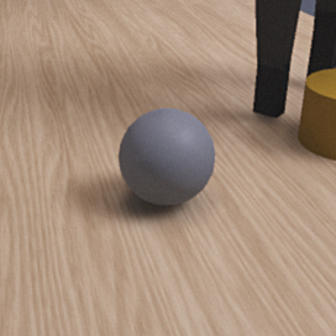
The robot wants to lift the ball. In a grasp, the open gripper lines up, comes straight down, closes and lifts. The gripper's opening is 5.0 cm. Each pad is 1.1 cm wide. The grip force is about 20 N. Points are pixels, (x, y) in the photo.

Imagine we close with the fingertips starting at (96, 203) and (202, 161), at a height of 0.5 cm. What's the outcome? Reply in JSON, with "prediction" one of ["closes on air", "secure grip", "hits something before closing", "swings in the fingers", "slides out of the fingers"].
{"prediction": "secure grip"}
